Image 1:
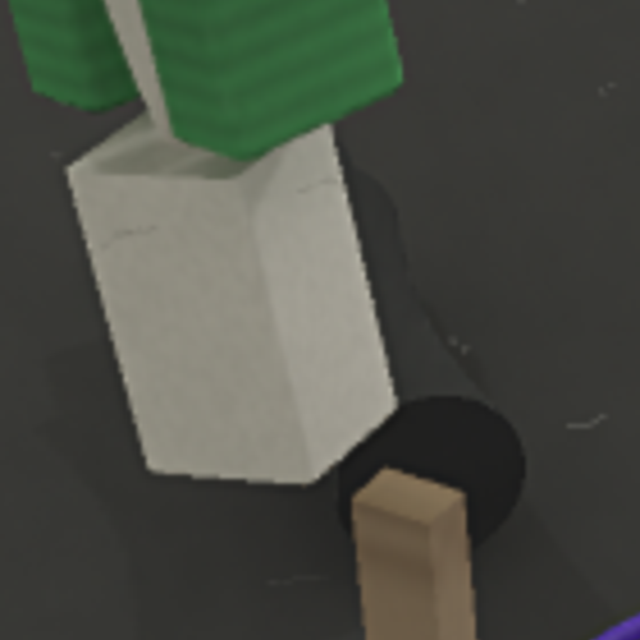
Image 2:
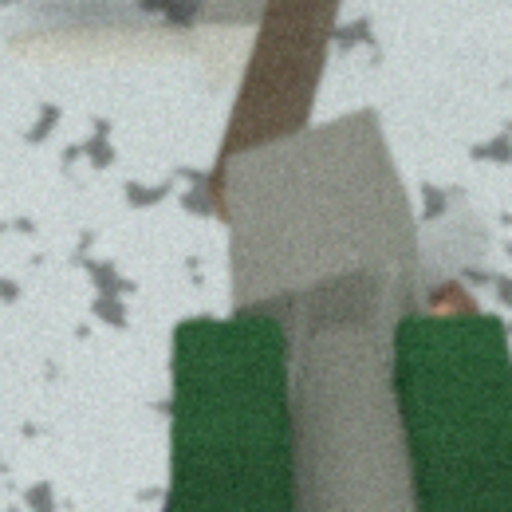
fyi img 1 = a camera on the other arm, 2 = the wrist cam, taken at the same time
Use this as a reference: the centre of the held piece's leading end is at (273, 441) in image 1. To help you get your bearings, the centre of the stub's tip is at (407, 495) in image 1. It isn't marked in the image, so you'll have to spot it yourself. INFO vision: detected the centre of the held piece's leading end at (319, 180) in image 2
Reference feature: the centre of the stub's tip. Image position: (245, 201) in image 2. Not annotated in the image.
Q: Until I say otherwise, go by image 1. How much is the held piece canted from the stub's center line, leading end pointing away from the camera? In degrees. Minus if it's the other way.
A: -9

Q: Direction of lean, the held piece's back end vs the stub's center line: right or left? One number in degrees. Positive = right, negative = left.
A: -7

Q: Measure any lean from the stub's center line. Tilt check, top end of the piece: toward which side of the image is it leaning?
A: Left

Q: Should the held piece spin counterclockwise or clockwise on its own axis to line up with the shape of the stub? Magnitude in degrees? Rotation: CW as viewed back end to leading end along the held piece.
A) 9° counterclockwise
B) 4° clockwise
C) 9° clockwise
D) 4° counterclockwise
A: B

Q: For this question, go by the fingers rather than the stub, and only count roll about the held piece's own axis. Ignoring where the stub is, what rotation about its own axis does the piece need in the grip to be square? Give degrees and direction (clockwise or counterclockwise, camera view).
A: 22° clockwise

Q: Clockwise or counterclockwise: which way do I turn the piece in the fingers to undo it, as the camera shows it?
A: clockwise

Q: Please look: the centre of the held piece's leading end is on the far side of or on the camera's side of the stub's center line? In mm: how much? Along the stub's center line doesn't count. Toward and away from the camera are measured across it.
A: Far side, 2.4 mm

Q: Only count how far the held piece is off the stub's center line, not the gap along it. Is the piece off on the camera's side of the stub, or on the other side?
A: the other side
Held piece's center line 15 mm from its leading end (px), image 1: (207, 183)
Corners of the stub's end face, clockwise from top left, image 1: (350, 499), (386, 467), (463, 492), (428, 524)
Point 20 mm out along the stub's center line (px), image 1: (375, 169)
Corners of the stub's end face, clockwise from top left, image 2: (205, 187), (271, 176), (285, 214), (220, 225)
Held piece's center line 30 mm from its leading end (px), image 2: (350, 481)
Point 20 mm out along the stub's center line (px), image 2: (191, 383)
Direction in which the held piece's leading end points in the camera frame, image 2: [-0.06, -0.39, 0.92]
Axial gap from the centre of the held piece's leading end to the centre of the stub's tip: 2.8 mm
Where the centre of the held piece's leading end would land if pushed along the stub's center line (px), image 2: (325, 158)
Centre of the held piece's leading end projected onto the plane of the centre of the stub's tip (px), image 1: (279, 484)
